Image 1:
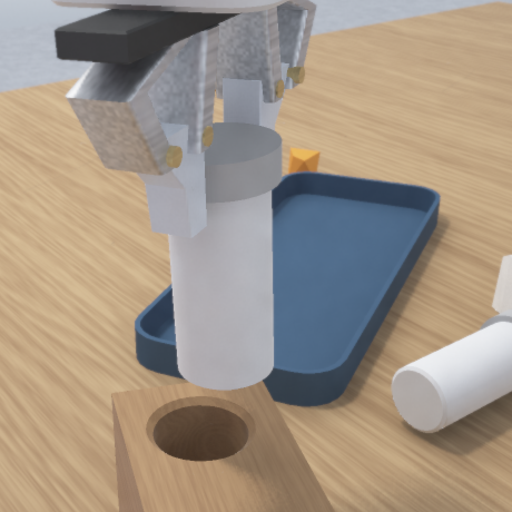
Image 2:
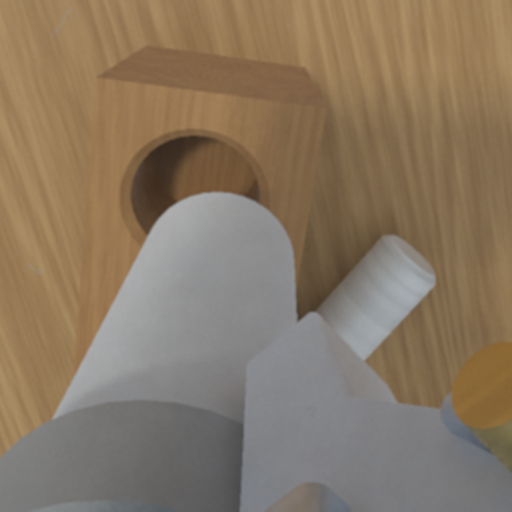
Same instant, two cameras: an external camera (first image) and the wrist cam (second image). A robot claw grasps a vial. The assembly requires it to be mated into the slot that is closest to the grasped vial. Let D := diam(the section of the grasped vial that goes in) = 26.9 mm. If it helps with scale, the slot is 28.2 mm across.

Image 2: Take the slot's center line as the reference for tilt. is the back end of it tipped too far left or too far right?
left

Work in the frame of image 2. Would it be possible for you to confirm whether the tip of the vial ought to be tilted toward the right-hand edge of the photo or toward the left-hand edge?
It ought to be tilted toward the left-hand edge.

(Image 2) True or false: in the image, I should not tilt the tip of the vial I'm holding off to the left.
False

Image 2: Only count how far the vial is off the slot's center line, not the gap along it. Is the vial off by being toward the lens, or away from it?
Away from the lens, 1.5 mm.

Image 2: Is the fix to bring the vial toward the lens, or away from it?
Toward the lens, 1.5 mm.

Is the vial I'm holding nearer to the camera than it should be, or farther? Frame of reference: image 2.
It's farther than it should be.

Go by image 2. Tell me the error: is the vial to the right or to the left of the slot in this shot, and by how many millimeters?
To the right, 7.1 millimeters

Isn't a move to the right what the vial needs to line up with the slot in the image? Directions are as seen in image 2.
No

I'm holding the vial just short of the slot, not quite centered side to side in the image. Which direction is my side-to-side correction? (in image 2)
Leftward.
